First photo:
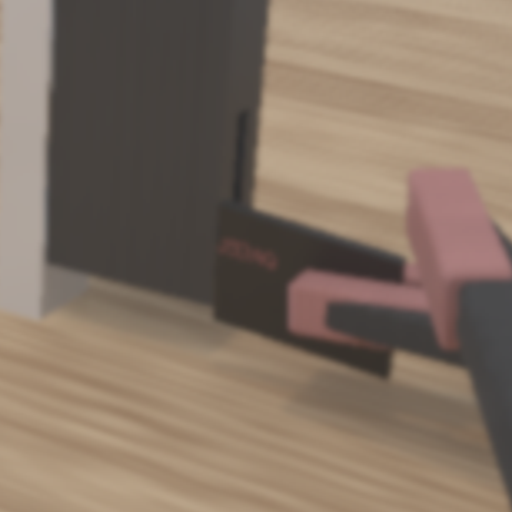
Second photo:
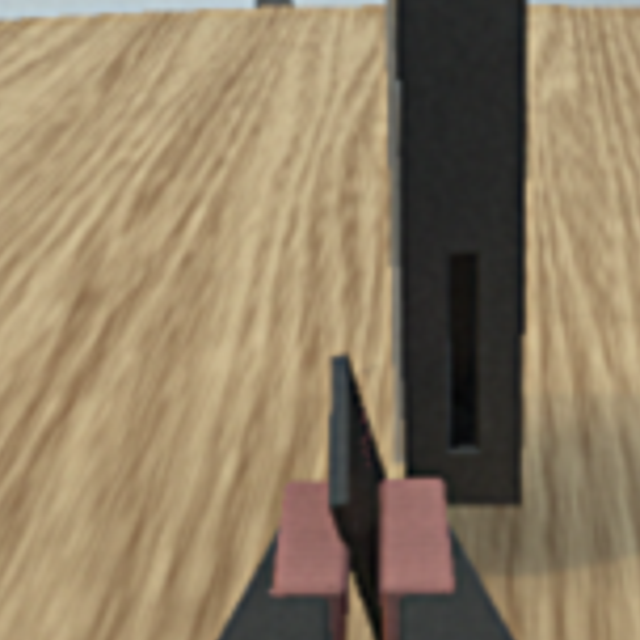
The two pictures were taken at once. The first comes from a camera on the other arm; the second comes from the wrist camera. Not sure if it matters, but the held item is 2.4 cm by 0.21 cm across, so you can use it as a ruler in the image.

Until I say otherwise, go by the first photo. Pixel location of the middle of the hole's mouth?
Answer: (238, 183)
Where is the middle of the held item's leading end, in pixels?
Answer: (217, 260)
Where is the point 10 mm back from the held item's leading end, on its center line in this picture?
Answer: (272, 278)
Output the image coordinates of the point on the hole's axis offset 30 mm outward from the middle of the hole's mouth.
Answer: (404, 221)
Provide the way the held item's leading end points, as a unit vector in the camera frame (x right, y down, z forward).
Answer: [-0.89, -0.29, 0.36]
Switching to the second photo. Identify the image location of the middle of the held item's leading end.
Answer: (366, 439)
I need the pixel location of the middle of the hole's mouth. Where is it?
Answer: (462, 355)
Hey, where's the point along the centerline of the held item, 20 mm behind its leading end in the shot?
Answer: (368, 532)
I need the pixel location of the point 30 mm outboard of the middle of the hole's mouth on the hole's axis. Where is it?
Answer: (476, 469)
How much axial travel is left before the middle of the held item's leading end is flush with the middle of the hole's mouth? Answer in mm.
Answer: 2.5 mm
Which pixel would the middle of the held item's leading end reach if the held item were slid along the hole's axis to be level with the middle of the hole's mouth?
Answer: (366, 430)
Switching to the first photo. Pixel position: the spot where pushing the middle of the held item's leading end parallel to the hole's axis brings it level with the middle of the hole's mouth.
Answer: (204, 257)
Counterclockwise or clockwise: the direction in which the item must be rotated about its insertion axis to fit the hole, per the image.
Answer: clockwise
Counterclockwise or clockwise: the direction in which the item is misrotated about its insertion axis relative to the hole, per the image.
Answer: counterclockwise
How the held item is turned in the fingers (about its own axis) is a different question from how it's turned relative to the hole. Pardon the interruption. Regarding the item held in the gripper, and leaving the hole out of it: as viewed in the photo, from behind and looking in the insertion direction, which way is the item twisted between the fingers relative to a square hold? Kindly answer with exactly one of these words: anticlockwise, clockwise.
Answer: anticlockwise
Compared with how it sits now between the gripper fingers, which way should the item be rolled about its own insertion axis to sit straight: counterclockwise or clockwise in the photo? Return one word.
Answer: clockwise
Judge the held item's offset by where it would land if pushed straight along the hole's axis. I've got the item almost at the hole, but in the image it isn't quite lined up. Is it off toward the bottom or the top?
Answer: bottom
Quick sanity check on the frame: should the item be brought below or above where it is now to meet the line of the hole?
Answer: Above
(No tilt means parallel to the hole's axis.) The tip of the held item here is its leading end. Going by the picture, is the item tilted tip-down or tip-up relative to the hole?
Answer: tip-up
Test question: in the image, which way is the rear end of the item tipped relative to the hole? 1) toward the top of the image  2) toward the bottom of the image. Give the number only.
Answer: 2
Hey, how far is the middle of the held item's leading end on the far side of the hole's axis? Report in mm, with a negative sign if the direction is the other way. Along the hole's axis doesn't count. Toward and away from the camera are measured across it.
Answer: -7.1
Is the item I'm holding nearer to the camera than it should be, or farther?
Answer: It's nearer than it should be.
